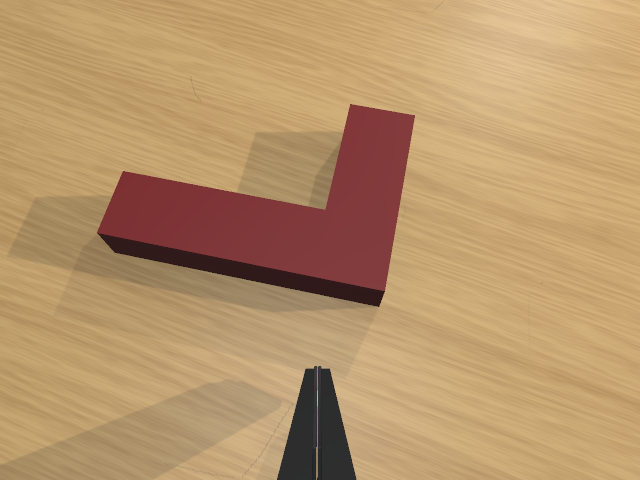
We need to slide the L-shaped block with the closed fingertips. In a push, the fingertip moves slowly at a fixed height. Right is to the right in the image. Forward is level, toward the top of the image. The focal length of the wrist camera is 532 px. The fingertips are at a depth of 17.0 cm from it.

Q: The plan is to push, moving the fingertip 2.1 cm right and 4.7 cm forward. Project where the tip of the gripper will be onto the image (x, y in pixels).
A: (375, 246)

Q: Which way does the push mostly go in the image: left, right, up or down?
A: up

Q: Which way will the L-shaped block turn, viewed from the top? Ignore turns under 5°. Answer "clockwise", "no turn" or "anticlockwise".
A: anticlockwise
